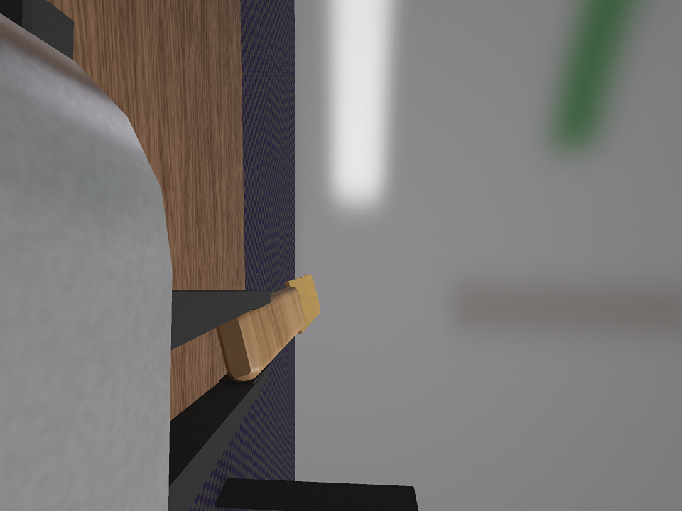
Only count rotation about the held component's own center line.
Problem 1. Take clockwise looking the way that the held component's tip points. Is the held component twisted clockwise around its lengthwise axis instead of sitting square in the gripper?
No
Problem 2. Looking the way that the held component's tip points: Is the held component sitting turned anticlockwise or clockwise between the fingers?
Anticlockwise
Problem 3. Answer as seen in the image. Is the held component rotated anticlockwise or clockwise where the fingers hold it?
Anticlockwise
